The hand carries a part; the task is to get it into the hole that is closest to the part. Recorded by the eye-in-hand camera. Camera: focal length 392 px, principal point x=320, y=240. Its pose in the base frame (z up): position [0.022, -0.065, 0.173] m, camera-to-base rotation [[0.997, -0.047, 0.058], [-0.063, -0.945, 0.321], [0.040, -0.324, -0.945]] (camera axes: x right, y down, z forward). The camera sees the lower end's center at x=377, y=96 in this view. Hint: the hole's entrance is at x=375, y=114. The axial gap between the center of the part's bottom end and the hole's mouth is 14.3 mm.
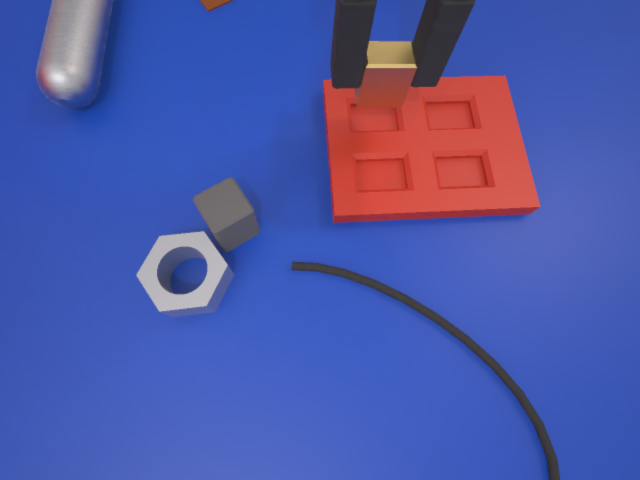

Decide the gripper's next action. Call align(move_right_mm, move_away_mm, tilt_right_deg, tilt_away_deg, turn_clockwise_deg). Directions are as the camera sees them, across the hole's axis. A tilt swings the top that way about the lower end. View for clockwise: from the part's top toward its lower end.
align(1.0, 3.4, -1, -3, 0)

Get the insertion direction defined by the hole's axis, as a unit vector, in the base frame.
[0.00, 0.00, -1.00]

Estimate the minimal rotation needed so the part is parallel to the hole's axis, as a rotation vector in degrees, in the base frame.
[2, -2, 0]

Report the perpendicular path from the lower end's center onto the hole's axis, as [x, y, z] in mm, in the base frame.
[2.0, 3.0, 0.0]

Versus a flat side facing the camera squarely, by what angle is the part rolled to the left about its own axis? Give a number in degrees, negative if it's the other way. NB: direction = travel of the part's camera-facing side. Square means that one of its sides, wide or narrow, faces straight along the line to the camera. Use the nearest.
-19
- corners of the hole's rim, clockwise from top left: x=350, y=101, x=395, y=99, x=400, y=127, x=353, y=128
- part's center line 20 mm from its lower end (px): x=389, y=53
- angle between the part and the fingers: 3°
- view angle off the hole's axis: 38°
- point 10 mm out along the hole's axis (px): x=379, y=97
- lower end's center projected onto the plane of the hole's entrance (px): x=370, y=120
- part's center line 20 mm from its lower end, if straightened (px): x=388, y=55
